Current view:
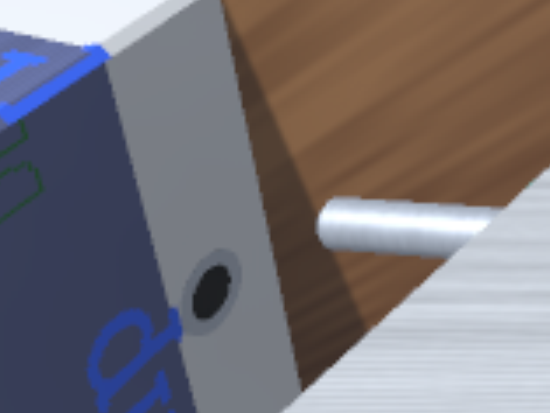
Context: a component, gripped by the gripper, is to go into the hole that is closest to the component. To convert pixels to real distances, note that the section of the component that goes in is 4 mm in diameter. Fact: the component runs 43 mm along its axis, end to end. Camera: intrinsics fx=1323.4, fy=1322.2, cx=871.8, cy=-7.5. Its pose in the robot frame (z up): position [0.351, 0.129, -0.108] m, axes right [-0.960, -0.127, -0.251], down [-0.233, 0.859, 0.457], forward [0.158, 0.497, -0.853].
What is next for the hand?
Swing the component's back end 7° down in the image and 5° away from the camera, pivoting on its tip. Move the component 7.2 mm down in the image and 3.5 mm away from the camera. Then push it straight in.
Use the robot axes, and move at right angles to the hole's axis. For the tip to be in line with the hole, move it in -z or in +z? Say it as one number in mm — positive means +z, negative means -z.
2.8
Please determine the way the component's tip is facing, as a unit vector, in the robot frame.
[0.97, 0.22, 0.03]
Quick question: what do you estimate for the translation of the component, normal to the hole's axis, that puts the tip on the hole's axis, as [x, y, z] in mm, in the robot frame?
[-0.5, 7.5, 2.8]
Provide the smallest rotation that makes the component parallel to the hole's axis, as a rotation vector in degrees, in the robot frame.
[0, 2, -9]
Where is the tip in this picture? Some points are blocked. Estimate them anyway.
[328, 222]
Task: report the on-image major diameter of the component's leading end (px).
37 px
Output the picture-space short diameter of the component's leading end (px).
22 px
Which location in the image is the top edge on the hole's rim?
[221, 264]
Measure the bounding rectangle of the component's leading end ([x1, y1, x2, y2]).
[316, 204, 339, 240]
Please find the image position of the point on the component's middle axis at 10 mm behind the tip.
[443, 231]
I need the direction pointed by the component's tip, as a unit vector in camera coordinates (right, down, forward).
[-0.97, -0.02, 0.24]
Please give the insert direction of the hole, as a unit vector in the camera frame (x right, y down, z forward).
[-0.97, -0.17, 0.19]
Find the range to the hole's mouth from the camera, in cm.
12.0 cm
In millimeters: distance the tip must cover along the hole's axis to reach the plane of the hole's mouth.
9.8 mm
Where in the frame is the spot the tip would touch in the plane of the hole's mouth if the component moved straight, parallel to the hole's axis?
[218, 197]
